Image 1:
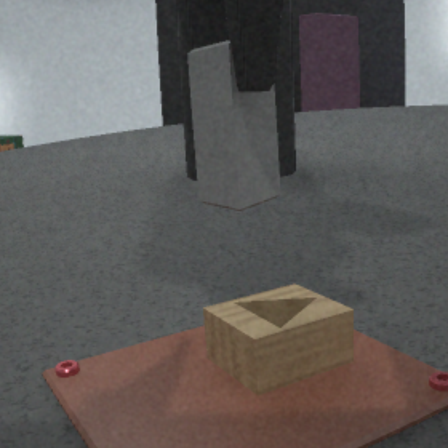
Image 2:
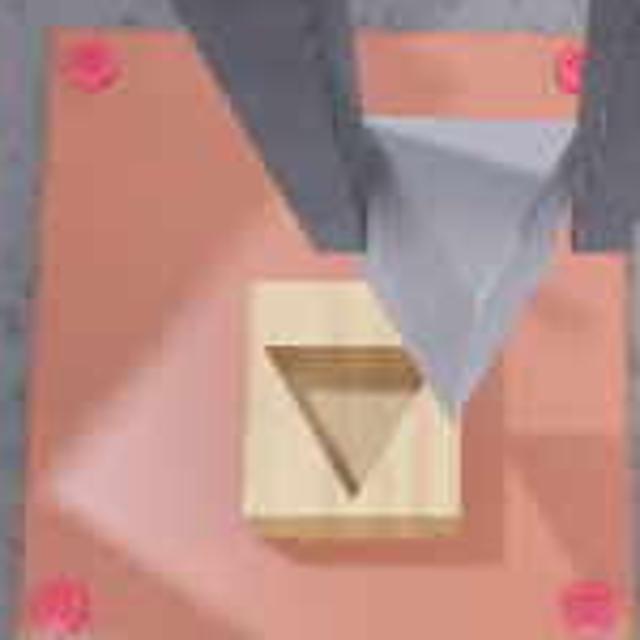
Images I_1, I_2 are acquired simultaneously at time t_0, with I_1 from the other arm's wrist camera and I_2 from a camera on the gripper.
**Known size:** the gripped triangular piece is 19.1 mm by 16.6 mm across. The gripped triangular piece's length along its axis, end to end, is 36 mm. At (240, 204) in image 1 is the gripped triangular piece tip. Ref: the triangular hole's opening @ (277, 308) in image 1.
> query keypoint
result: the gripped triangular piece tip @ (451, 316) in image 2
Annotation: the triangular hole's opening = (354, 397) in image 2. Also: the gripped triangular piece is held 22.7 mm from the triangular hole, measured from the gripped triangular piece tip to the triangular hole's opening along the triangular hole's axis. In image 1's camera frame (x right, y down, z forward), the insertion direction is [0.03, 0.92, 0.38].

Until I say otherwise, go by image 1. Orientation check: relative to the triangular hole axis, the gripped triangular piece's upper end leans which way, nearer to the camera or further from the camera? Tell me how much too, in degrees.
1.8° further

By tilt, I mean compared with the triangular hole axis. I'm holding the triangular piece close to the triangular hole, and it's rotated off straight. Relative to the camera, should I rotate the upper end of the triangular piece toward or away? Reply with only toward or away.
toward

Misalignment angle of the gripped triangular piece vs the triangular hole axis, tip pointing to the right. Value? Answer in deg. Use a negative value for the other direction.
1.0

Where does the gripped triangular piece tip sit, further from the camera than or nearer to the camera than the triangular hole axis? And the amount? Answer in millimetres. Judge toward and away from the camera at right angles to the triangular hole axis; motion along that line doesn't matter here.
7.5 mm further

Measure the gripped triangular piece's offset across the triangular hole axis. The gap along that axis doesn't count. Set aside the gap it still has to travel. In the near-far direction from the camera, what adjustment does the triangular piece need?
Move it nearer the camera.

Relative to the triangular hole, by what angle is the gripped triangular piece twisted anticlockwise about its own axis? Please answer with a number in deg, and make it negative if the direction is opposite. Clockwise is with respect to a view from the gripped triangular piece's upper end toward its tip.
0.0

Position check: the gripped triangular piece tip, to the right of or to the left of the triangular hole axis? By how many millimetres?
7.1 mm left

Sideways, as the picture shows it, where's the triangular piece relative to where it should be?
Too far left

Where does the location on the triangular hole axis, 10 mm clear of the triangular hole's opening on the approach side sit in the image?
(275, 266)

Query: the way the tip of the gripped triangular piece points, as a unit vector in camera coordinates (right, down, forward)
[0.05, 0.94, 0.35]

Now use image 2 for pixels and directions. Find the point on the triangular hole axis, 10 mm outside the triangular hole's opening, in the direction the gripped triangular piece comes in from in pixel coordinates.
(350, 372)

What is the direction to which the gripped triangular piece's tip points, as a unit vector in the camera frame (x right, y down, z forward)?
[-0.06, 0.26, 0.96]

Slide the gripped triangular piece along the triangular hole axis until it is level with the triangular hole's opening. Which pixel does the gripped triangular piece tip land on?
(448, 378)

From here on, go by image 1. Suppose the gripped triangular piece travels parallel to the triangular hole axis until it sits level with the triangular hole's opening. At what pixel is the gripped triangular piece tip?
(245, 298)
